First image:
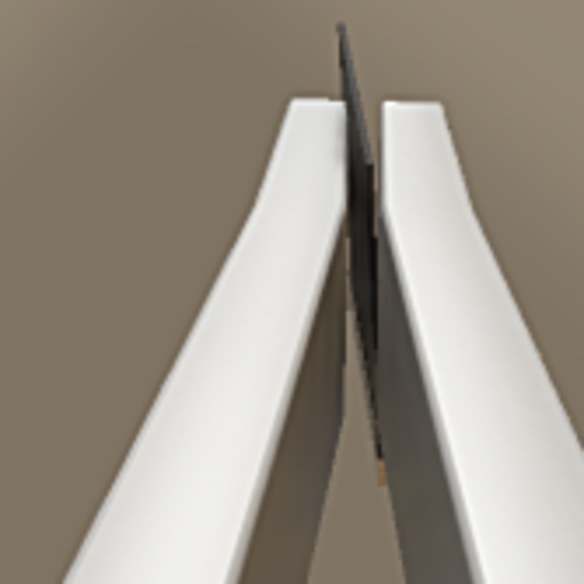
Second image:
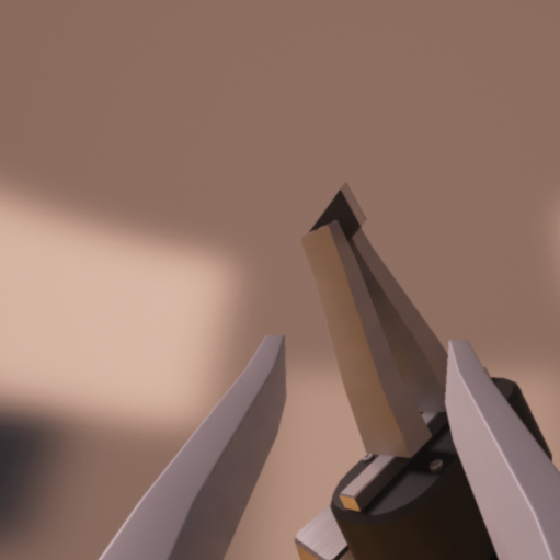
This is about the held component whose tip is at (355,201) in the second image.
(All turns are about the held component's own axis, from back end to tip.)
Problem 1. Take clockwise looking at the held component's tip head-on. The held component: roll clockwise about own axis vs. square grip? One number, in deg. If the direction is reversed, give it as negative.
10
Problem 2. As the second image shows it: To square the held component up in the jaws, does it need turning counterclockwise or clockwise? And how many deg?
Counterclockwise, 10°
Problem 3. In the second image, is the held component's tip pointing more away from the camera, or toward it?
Toward
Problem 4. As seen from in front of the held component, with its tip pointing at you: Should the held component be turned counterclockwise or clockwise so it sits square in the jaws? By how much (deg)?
Counterclockwise, 10°
